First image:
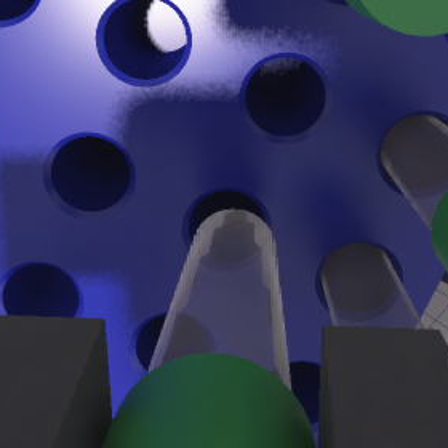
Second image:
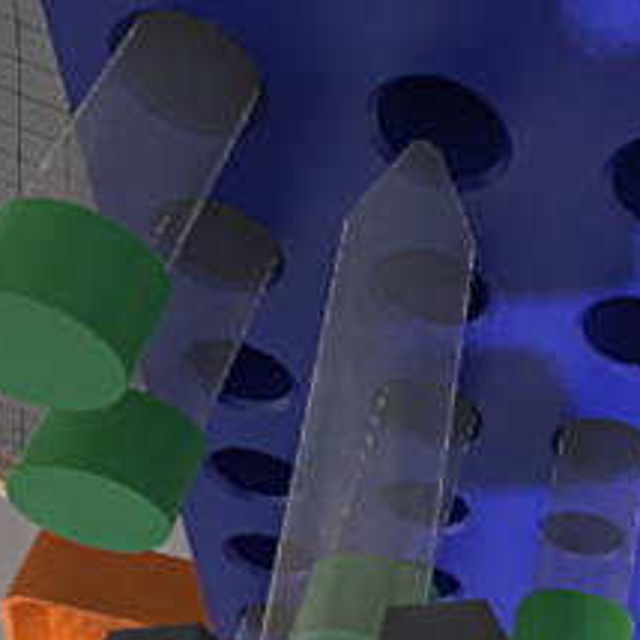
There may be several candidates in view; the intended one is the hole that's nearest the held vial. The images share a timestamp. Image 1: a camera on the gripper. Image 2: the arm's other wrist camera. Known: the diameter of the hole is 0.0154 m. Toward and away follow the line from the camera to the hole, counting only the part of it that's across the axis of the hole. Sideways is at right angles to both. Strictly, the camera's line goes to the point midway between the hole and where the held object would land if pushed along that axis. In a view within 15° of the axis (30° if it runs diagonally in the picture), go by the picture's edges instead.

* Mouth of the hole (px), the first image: [227, 230]
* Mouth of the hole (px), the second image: [438, 135]
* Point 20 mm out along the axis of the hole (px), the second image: [397, 251]
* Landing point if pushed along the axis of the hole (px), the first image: [236, 225]
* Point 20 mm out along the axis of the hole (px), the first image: [226, 285]
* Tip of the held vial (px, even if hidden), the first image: [236, 229]
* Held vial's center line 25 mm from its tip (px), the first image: [230, 277]
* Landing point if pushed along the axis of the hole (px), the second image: [427, 143]
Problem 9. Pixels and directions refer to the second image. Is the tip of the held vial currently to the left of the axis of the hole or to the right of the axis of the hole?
Left
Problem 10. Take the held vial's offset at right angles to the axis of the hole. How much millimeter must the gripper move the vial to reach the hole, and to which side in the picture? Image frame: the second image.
0.9 mm to the right
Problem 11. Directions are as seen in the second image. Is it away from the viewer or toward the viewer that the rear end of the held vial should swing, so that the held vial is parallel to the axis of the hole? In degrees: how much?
6.4° toward
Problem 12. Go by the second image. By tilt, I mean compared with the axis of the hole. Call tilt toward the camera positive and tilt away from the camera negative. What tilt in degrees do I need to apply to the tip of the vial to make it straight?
-6.4°
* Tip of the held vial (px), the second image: [424, 151]
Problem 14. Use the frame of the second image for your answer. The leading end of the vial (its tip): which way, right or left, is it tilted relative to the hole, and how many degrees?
Left, 7.6°
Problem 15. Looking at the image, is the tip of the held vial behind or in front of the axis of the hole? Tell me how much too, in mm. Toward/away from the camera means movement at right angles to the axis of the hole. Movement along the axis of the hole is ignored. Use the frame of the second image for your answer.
1.8 mm behind
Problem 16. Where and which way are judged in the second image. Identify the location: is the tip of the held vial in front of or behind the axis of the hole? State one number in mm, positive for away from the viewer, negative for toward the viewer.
1.8
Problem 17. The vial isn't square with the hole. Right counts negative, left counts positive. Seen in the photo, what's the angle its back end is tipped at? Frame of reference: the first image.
2.4°
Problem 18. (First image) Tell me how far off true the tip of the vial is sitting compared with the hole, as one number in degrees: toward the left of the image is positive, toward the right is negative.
-2.4°
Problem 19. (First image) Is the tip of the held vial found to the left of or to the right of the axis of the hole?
Right
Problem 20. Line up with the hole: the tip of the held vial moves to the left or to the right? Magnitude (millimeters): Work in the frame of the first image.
1.8 mm left
